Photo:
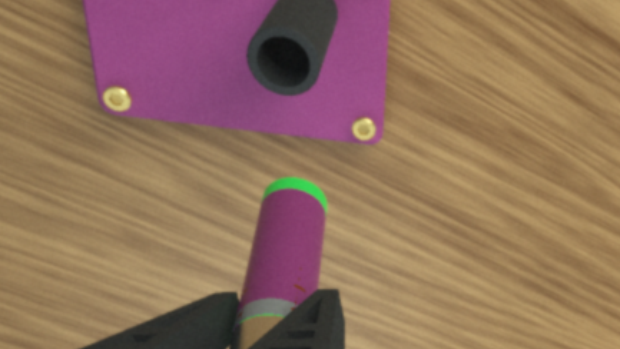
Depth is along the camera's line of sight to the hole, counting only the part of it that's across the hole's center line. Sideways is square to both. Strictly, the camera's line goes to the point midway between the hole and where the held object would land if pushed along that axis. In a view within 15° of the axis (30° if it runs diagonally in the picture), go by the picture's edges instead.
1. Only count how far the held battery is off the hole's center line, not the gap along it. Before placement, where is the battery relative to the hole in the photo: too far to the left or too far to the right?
It's too far to the right.
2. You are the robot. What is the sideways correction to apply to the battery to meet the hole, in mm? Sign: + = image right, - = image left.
-10.6 mm
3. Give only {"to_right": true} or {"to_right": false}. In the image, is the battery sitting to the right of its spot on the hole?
{"to_right": true}
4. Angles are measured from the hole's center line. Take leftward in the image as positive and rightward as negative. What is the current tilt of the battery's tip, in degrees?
4°
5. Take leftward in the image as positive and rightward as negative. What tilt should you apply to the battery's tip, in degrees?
-4°
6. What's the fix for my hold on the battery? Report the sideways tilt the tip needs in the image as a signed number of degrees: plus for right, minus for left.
4°
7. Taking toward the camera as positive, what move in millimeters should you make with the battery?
5.5 mm
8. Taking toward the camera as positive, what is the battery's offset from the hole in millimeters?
-5.5 mm
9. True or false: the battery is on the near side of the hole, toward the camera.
False
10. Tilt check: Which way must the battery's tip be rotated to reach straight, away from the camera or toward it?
The tip must be rotated 8° away from the camera.
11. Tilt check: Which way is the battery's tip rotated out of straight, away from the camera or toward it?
The tip is rotated 8° toward the camera.
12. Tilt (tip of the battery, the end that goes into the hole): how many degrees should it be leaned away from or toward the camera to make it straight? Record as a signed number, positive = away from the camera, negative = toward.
8°
